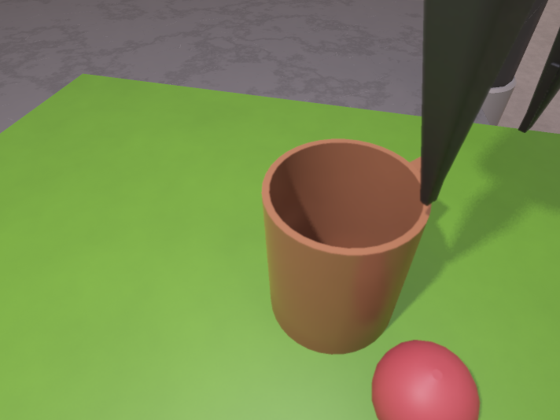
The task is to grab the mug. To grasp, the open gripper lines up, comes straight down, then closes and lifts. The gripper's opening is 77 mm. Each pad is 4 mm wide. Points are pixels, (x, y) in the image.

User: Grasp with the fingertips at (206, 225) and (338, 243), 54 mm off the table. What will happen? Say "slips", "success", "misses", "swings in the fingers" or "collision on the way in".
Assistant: success
